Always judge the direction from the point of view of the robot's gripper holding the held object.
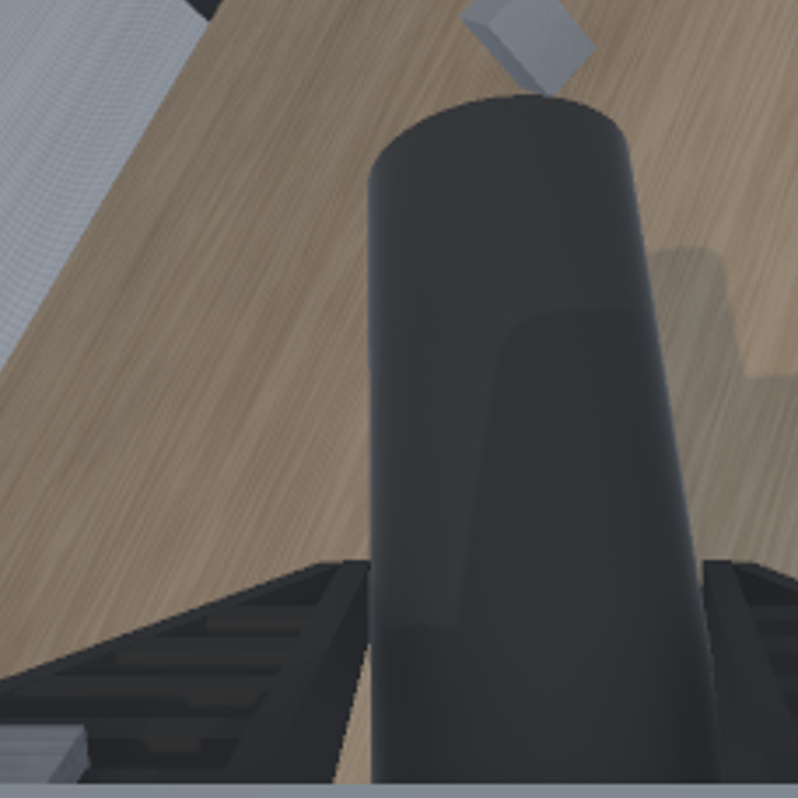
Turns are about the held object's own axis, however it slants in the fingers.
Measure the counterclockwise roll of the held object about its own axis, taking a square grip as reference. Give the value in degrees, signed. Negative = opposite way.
13.3
